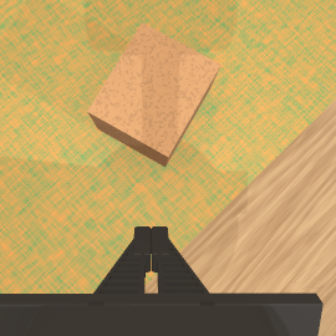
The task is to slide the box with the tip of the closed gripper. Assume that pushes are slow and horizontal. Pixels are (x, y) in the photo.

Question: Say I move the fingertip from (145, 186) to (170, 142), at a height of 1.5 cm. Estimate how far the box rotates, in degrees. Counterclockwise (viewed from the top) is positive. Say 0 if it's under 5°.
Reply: 17
